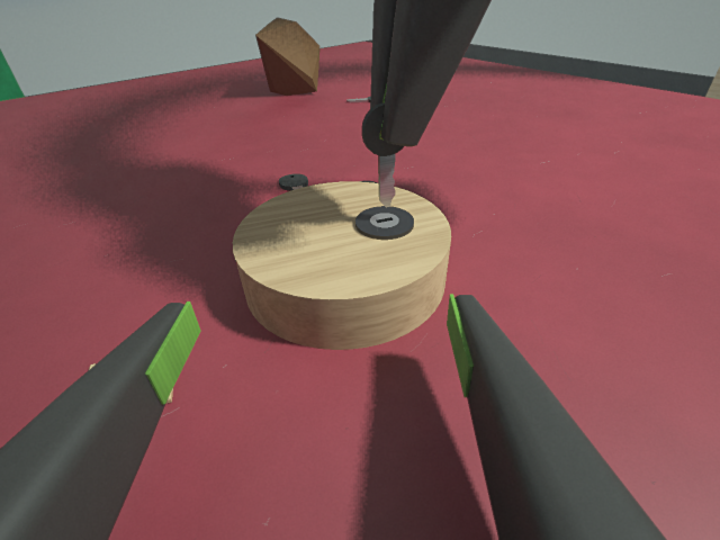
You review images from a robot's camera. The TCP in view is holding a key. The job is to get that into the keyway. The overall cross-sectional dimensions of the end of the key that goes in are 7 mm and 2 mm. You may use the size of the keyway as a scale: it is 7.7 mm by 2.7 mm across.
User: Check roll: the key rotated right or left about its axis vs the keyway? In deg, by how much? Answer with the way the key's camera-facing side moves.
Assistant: Can't tell exactly from this view: somewhere between 8° left and 25° right. A closer look or another angle would help.
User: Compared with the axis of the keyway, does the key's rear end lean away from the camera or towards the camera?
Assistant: away
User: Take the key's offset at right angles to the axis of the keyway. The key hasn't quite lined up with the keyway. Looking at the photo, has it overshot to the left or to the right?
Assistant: It has overshot to the right.
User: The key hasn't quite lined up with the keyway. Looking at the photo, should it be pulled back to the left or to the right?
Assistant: It should be pulled back to the left.
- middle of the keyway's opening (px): [384, 220]
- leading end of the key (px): [387, 206]
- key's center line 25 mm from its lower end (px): [386, 149]
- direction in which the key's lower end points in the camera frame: [0.04, 0.82, 0.57]
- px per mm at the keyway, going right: 2.2
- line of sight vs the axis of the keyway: 60°
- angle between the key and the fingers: 16°
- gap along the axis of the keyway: 6.9 mm
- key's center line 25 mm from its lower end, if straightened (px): [388, 150]
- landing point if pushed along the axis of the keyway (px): [387, 219]
